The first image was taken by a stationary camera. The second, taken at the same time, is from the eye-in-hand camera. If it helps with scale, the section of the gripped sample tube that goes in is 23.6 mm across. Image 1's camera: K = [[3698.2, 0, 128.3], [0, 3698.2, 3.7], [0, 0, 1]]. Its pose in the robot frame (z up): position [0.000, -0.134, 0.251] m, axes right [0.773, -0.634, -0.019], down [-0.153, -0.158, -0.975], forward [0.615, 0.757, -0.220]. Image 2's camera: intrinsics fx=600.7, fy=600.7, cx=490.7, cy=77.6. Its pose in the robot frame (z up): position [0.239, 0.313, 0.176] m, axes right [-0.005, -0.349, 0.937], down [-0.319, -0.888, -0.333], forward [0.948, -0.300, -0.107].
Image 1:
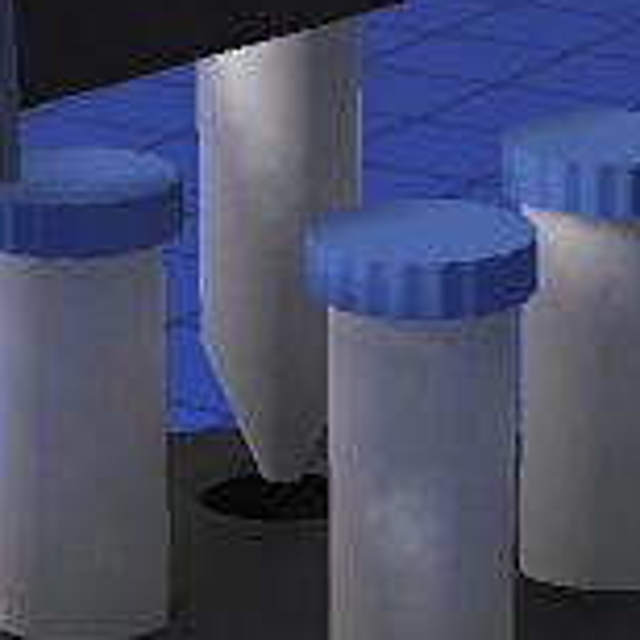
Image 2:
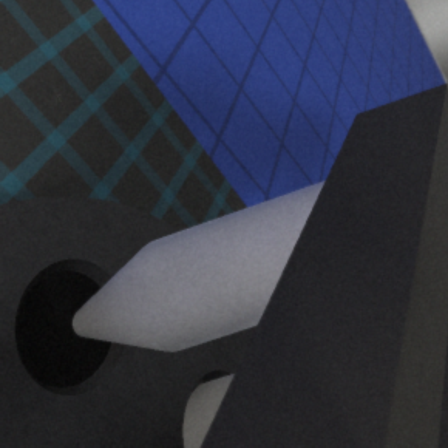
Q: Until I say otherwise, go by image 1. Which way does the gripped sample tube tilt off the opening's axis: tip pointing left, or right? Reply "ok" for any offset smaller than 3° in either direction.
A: ok

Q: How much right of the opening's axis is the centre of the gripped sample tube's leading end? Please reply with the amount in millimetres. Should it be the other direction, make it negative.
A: 0.0
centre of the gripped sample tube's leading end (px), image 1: (281, 475)
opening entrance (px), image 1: (282, 487)
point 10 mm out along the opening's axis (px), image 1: (281, 423)
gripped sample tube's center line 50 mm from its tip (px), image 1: (279, 150)
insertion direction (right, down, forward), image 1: [0.02, 0.98, 0.22]
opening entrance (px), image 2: (76, 324)
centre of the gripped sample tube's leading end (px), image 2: (84, 322)
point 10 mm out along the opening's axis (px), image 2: (116, 310)
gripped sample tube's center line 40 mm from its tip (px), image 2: (249, 266)
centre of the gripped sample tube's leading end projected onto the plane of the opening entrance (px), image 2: (76, 325)
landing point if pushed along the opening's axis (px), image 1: (282, 487)
